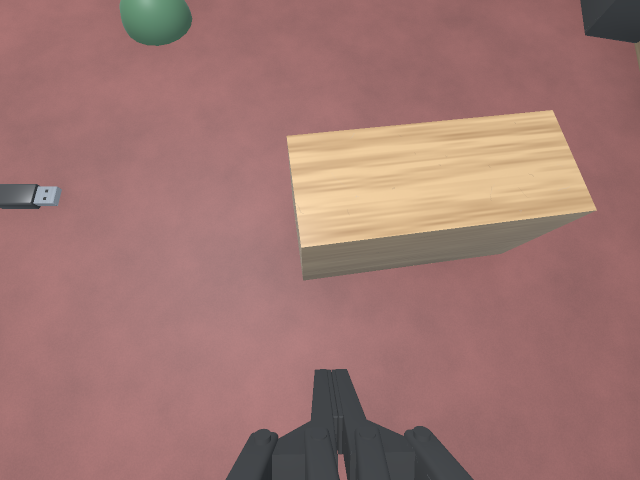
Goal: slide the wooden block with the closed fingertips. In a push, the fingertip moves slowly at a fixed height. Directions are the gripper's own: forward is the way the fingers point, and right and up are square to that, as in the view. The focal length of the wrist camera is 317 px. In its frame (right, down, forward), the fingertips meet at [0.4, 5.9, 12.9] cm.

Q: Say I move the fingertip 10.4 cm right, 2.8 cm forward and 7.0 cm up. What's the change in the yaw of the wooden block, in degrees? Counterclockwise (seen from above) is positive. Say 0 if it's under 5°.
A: 9

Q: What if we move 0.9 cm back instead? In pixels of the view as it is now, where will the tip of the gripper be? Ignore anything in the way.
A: [332, 395]

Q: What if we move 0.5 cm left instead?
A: [317, 385]

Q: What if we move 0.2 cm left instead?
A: [326, 384]

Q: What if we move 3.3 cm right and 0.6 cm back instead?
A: [415, 391]

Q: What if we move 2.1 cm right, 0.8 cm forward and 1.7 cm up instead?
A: [379, 336]

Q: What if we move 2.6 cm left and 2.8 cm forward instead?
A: [274, 354]
